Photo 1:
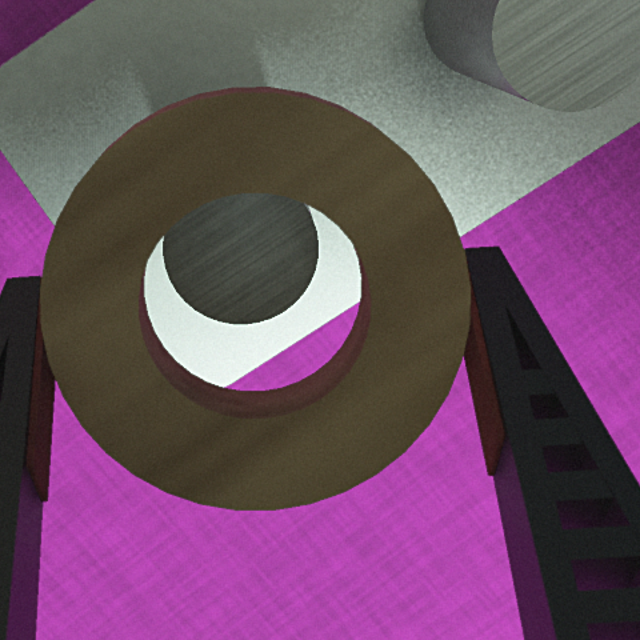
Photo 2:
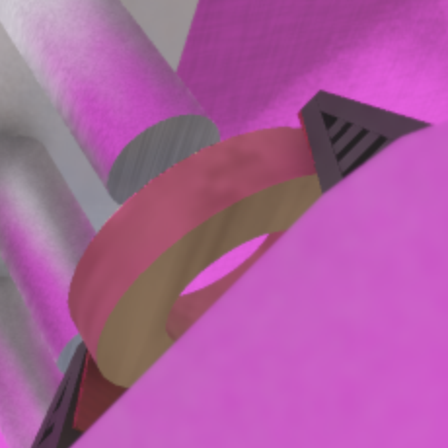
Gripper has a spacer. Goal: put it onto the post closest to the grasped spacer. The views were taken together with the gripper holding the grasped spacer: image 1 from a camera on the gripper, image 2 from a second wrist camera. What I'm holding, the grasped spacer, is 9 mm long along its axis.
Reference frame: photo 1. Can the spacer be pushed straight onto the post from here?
Yes. It's lined up and straight, so slide it straight on.
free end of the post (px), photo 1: (240, 249)
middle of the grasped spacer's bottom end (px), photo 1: (252, 287)
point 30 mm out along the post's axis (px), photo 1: (243, 318)
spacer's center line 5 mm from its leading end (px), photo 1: (253, 298)
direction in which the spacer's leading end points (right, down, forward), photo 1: [0.02, -0.15, 0.99]
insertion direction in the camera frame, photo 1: [0.02, -0.18, 0.98]
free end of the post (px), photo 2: (165, 163)
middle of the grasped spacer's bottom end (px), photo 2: (209, 242)
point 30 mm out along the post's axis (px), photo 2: (268, 311)
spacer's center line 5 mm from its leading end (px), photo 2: (227, 268)
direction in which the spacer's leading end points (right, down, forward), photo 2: [-0.51, -0.72, 0.47]
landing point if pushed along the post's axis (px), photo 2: (157, 167)
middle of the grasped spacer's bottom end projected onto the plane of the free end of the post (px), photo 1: (250, 253)
